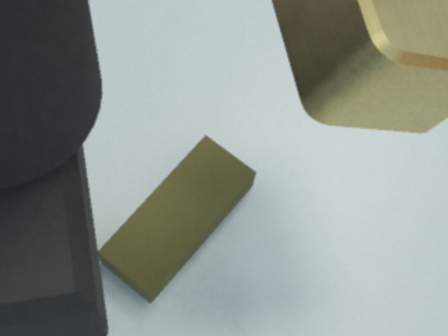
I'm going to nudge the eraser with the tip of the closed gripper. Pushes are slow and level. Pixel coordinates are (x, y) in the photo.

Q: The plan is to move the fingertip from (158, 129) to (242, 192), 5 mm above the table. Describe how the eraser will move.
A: It slides, and turns clockwise by about 55° (seen from above).
